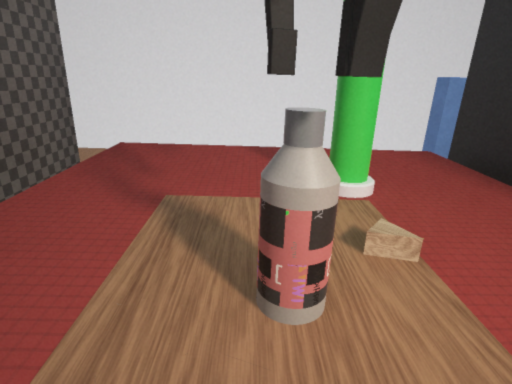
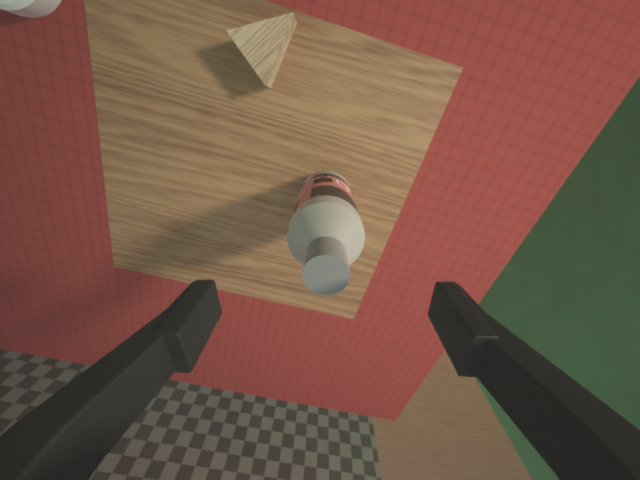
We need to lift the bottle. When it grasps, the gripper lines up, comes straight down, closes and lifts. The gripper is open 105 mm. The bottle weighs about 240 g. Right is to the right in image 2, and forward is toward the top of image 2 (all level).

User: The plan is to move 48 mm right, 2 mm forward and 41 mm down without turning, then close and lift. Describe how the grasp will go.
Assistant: A finger hits the bottle on the way in.

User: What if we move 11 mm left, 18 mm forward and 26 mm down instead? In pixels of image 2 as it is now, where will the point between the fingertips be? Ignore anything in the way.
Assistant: [305, 241]

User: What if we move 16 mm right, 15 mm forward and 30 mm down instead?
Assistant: [352, 243]

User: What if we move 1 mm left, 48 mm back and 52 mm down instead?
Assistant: [322, 303]

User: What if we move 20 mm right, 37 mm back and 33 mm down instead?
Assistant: [353, 310]
